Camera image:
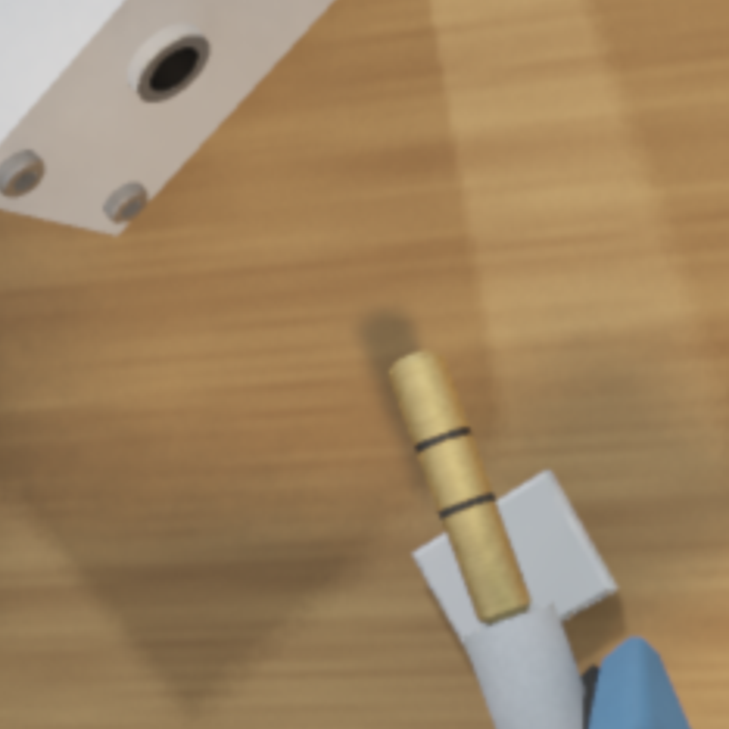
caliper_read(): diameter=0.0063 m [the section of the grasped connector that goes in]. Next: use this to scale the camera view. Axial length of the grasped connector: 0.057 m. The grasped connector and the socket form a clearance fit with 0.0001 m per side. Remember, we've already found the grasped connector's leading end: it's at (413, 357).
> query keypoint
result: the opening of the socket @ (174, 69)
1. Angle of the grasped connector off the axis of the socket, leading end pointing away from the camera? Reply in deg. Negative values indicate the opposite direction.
-5

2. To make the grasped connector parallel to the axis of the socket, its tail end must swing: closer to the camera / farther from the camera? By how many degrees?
closer, 5°

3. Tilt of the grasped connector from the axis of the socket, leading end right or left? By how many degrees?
right, 20°

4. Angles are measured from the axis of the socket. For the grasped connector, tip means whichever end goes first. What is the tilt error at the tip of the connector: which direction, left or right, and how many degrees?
Right, 20°

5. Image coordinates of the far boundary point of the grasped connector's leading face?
(416, 360)

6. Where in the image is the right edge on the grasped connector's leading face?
(432, 350)

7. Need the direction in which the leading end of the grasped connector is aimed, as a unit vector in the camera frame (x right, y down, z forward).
[-0.34, -0.94, -0.05]

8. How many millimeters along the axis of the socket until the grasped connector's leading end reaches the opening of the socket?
41 mm

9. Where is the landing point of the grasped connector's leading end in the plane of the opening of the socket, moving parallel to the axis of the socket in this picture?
(176, 71)
